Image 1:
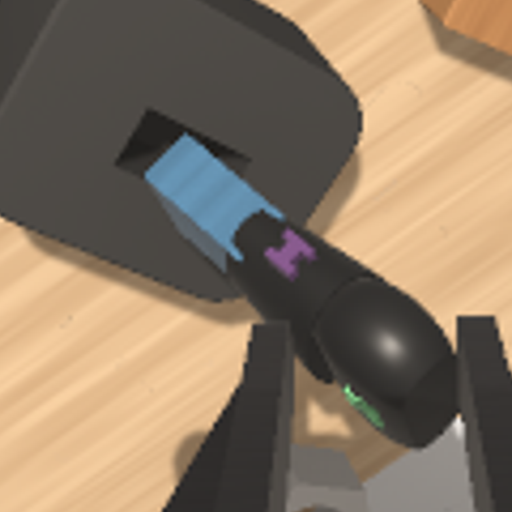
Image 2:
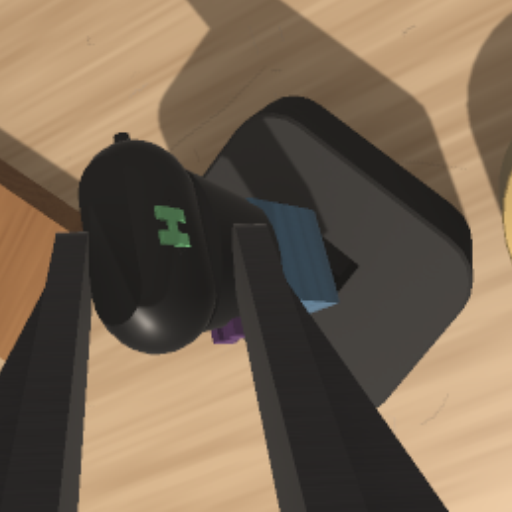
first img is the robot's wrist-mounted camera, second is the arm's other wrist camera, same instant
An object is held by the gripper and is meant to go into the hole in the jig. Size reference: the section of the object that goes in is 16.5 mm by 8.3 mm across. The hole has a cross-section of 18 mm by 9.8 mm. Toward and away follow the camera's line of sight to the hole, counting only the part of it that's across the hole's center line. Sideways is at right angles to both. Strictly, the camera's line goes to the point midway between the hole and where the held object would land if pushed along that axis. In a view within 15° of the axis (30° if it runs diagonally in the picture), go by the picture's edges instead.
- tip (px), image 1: (180, 182)
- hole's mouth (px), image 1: (184, 162)
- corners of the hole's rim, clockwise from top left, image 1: (148, 107), (252, 159), (217, 213), (113, 165)
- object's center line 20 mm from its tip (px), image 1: (278, 267)
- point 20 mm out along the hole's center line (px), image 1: (222, 229)
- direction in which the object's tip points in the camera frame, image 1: [-0.71, -0.63, 0.32]
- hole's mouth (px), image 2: (303, 253)
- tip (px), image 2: (309, 262)
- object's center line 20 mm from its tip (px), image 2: (238, 253)
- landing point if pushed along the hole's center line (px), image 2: (313, 253)
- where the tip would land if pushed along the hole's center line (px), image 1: (170, 164)

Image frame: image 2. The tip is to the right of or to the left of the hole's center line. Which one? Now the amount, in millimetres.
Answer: right, 1.7 mm

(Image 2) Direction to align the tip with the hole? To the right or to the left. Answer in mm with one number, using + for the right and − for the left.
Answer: -1.7

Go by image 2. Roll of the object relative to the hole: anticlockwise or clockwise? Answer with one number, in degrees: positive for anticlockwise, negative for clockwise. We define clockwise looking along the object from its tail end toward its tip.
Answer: -28

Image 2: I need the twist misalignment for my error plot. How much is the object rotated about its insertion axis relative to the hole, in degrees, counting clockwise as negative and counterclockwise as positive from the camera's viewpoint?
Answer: -28°

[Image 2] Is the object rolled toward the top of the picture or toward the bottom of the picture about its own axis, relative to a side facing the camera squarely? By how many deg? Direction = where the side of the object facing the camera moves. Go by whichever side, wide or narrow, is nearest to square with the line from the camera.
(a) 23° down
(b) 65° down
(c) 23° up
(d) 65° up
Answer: c

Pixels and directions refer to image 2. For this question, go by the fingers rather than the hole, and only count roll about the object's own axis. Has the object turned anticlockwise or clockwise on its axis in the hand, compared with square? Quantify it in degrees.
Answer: anticlockwise, 10°

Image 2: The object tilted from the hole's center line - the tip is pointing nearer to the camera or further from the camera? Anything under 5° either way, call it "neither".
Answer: neither

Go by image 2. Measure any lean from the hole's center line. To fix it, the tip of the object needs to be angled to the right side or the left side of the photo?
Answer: It needs to be angled to the left side.

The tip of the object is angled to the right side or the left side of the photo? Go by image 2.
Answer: It is angled to the right side.
